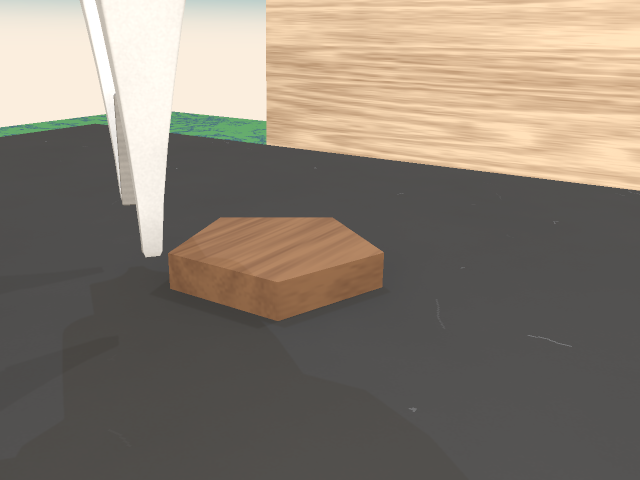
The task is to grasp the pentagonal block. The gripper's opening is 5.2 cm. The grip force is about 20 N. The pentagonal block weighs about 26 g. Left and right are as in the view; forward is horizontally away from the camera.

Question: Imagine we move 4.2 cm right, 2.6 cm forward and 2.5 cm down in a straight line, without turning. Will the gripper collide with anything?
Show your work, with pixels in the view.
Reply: Path of the gripper's tip: (139, 225) to (273, 270)
Height above the table: 2.3 cm to -0.2 cm
After 2.5 cm, a finger hits the pentagonal block at (231, 269).
Answer: Yes
